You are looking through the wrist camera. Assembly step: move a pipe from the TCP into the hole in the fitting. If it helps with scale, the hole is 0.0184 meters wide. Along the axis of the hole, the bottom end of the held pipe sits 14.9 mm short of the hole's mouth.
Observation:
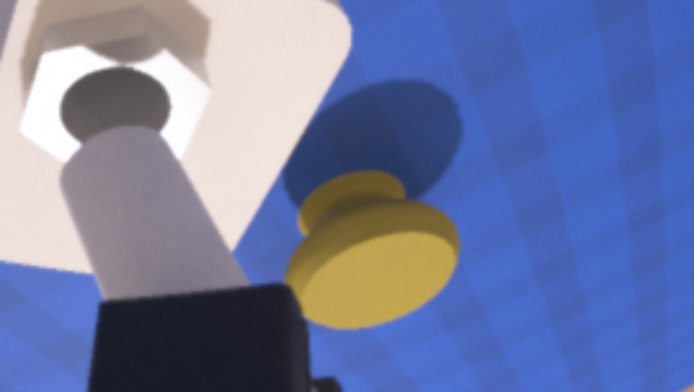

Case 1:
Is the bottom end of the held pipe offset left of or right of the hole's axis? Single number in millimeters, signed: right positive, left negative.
-1

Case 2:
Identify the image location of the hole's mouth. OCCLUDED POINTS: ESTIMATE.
x=115, y=111

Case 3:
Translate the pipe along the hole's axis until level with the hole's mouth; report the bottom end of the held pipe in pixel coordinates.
x=111, y=104

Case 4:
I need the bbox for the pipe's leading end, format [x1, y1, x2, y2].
[59, 126, 173, 214]

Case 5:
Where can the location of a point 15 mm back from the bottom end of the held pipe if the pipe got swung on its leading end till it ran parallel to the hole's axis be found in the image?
x=125, y=253

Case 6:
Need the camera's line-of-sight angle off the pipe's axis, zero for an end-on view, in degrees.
48

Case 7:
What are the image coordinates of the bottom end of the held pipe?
x=117, y=172

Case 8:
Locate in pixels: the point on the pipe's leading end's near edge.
x=113, y=128

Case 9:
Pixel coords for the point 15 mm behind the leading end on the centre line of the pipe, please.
x=153, y=248

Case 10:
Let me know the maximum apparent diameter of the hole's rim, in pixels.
114

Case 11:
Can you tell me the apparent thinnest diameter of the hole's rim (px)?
86

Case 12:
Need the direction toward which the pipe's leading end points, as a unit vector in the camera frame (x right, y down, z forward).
[-0.46, -0.53, 0.71]

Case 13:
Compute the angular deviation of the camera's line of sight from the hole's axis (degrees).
42

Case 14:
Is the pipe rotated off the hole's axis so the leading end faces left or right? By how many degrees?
14° left

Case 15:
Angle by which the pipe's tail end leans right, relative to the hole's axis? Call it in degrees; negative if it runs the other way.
14
